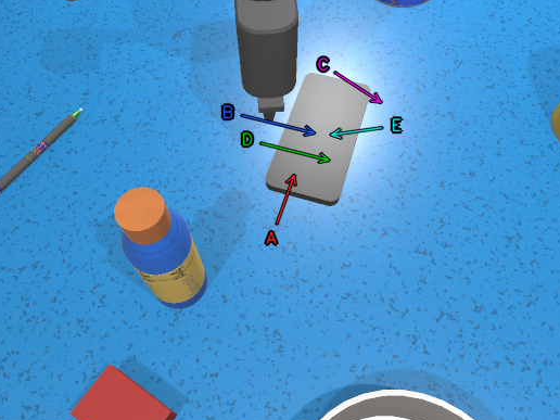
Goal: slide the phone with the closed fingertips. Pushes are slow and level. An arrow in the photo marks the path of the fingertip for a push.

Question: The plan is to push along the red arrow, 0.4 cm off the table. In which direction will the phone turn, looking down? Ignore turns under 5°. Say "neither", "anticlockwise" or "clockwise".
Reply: neither
